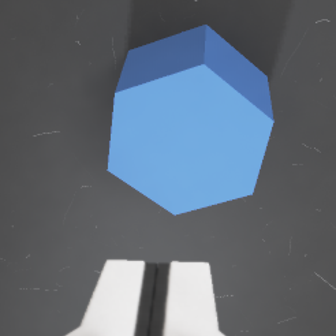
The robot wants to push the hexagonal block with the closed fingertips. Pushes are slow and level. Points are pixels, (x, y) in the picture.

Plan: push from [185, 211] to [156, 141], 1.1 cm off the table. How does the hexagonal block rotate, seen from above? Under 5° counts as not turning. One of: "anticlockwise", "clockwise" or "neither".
clockwise

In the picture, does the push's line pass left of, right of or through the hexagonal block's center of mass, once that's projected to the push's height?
Left of it

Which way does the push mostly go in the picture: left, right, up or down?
up
